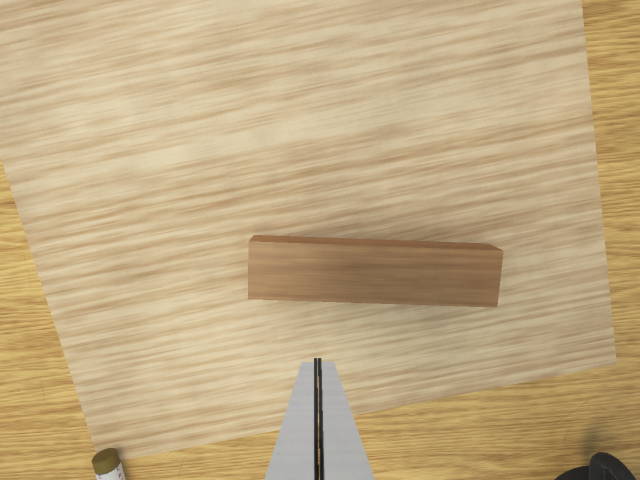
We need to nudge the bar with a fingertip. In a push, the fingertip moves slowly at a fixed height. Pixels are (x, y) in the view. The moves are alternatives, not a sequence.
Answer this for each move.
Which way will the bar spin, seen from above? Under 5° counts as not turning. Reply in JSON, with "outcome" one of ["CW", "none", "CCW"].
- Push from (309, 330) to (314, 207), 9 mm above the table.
{"outcome": "CW"}
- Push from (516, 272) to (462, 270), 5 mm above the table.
{"outcome": "none"}
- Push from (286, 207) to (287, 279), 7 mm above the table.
{"outcome": "CCW"}
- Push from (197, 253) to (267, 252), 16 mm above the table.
{"outcome": "none"}
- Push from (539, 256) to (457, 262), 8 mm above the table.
{"outcome": "none"}
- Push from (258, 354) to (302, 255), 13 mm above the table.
{"outcome": "CW"}
